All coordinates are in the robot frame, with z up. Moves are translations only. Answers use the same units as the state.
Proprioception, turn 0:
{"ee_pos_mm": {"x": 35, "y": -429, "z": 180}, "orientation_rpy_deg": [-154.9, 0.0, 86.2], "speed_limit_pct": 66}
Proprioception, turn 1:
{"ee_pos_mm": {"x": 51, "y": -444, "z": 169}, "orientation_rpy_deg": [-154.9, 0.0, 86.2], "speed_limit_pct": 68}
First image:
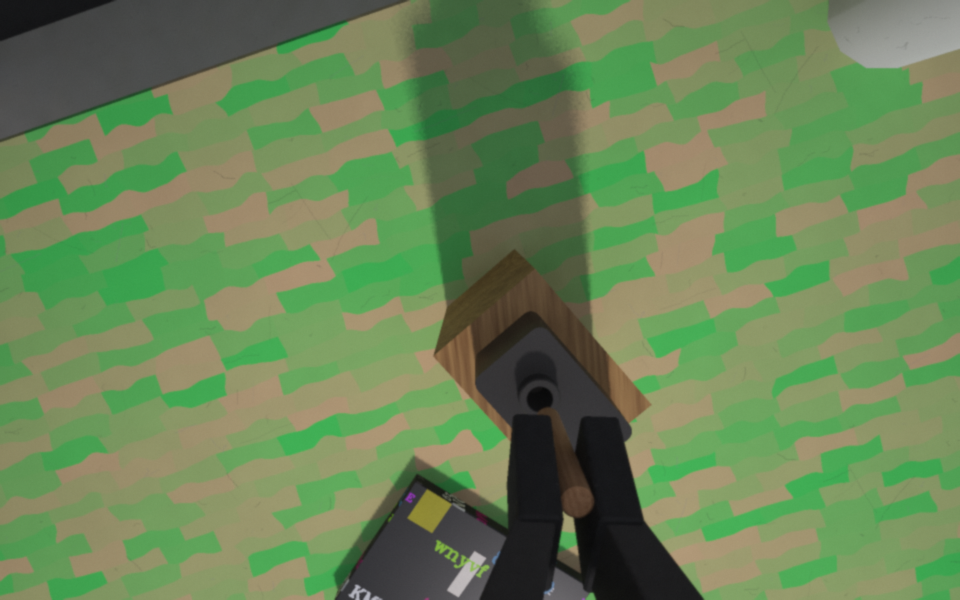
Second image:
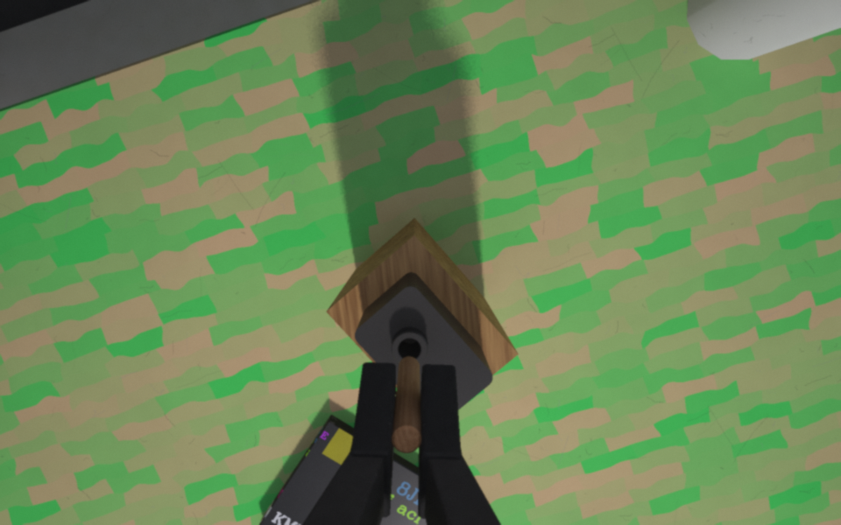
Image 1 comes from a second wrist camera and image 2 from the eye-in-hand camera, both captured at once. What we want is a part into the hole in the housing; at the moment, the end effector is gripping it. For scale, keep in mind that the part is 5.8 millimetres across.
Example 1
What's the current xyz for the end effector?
{"x": 51, "y": -444, "z": 169}

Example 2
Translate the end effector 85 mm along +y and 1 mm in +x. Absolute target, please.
{"x": 52, "y": -359, "z": 169}
